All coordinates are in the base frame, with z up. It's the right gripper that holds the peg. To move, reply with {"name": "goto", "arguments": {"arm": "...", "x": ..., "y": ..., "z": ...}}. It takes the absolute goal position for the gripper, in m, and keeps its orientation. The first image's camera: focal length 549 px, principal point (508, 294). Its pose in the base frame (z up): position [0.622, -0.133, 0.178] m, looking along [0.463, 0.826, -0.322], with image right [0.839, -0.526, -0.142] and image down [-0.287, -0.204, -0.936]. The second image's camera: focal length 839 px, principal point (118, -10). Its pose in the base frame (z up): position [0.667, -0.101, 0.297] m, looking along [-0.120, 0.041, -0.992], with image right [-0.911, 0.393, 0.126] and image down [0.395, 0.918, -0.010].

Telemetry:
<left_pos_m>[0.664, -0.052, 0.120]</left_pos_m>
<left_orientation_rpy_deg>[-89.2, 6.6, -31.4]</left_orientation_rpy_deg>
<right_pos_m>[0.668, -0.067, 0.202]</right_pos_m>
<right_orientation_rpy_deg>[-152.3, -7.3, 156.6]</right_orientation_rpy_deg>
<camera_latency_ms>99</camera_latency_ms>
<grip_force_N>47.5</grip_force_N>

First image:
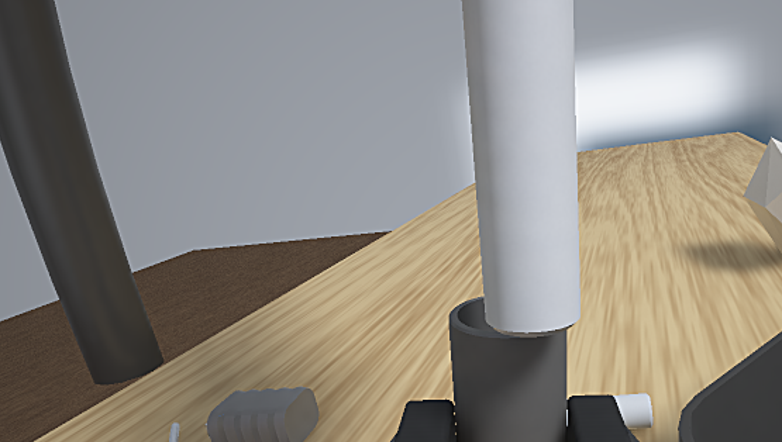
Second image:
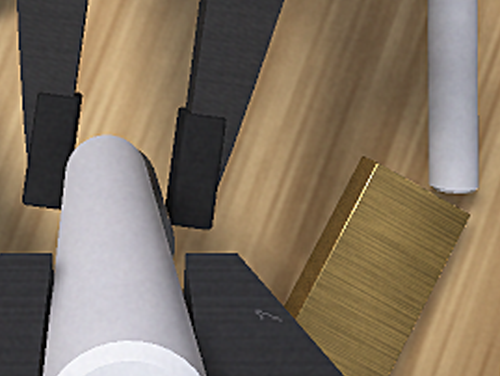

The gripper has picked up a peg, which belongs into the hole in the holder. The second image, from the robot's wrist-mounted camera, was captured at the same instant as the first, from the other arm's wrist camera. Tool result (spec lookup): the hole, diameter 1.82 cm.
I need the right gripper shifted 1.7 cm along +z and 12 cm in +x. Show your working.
Now at [0.668, -0.067, 0.202]
Move by [0.120, 0.000, 0.017]
x: 0.668 + 0.120 = 0.788
y: -0.067 + 0.000 = -0.067
z: 0.202 + 0.017 = 0.219
So: {"name": "goto", "arguments": {"arm": "right", "x": 0.788, "y": -0.067, "z": 0.219}}
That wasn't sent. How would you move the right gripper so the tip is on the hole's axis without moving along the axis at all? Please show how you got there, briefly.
Now at [0.668, -0.067, 0.202]
Move by [0.004, 0.013, 0.000]
x: 0.668 + 0.004 = 0.672
y: -0.067 + 0.013 = -0.054
z: 0.202 + 0.000 = 0.202
So: {"name": "goto", "arguments": {"arm": "right", "x": 0.672, "y": -0.054, "z": 0.202}}
